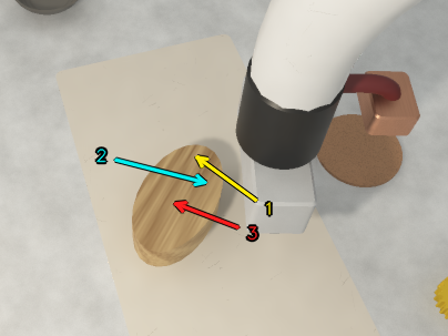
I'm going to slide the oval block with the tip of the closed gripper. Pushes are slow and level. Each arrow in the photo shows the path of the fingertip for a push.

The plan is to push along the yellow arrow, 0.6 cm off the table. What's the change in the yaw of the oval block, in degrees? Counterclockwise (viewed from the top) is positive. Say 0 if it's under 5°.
32
